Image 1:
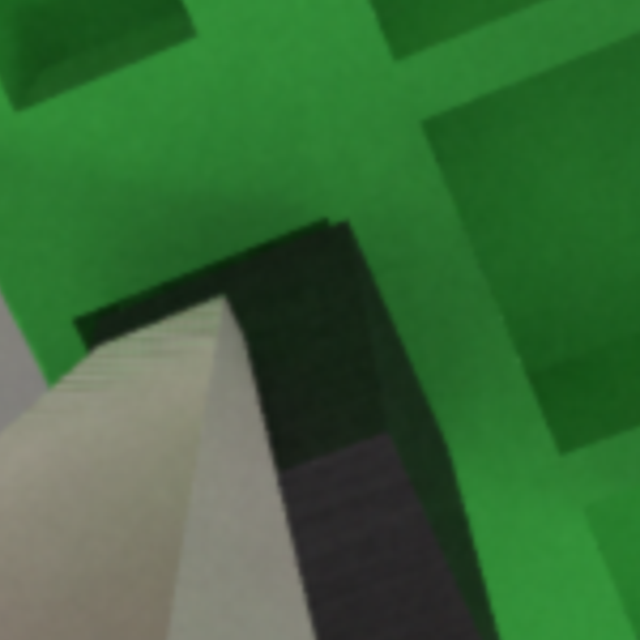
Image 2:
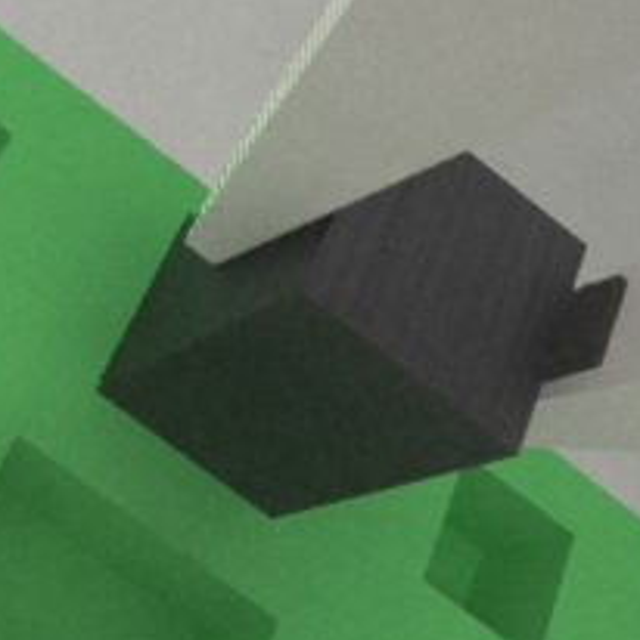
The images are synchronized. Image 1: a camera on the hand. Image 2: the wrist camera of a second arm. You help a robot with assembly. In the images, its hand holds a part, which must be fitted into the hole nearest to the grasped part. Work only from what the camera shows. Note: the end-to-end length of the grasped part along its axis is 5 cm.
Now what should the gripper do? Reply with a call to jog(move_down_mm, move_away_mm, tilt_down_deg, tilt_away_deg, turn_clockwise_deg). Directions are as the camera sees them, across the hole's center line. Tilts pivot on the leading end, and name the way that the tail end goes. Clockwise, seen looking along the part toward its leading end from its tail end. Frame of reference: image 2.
jog(-1.2, 2.6, 0, 0, 0)
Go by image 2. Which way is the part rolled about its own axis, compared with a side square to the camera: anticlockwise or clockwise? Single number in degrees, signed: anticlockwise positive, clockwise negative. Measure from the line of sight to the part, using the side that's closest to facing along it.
34
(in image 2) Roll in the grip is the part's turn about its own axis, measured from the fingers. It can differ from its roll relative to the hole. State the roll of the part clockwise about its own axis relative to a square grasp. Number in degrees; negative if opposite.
0
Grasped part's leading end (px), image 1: (274, 384)
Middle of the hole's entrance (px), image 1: (253, 386)
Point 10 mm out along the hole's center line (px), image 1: (253, 426)
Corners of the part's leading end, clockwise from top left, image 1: (97, 318), (348, 218), (449, 448), (206, 539)
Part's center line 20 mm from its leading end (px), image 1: (277, 471)
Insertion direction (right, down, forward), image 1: [0.02, -0.23, 0.97]
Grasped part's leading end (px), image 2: (226, 367)
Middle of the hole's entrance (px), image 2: (232, 356)
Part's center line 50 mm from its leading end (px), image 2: (452, 266)
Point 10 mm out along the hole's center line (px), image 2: (269, 339)
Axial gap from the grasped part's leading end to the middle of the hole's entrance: 1 mm
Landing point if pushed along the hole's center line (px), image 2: (223, 369)
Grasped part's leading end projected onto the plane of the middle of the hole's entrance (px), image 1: (274, 380)
